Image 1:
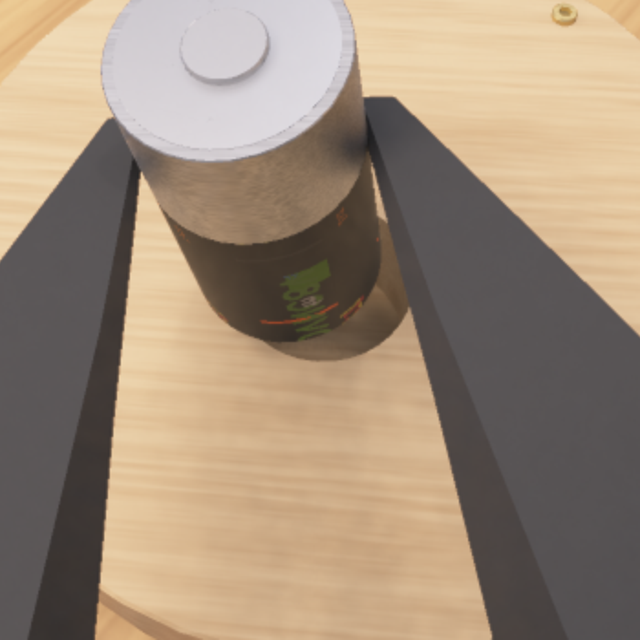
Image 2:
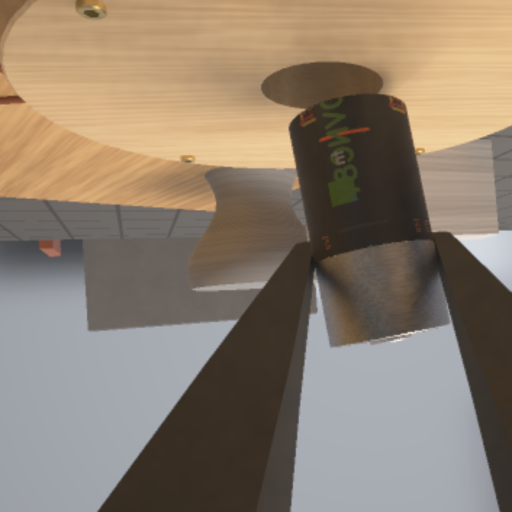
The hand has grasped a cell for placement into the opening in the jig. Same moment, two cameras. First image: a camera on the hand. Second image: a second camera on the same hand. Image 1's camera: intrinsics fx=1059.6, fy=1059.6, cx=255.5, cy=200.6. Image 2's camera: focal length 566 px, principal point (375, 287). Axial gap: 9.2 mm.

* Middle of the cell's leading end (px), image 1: (288, 255)
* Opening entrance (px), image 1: (322, 276)
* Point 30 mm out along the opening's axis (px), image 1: (324, 191)
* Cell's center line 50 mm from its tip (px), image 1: (240, 97)
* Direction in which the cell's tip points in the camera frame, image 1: [0.16, 0.47, 0.87]
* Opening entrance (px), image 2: (322, 87)
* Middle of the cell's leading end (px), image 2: (347, 119)
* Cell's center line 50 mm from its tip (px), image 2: (382, 296)
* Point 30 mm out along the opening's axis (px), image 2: (330, 195)
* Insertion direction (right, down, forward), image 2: [-0.07, -1.00, 0.03]
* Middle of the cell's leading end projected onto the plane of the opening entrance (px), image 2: (345, 86)
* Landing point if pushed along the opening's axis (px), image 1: (288, 279)
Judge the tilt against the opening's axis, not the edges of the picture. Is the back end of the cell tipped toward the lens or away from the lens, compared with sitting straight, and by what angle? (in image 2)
Toward the lens, 2°
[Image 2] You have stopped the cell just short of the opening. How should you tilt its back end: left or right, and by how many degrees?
Left, 7°
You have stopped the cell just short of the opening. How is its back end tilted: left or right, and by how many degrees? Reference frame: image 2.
Right, 7°
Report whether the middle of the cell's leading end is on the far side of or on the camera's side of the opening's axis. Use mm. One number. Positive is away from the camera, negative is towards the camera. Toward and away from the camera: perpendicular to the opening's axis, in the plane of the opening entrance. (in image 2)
-0.3
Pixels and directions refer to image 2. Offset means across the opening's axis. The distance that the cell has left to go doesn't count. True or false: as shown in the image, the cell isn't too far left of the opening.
True
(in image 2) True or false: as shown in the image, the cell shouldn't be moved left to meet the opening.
False
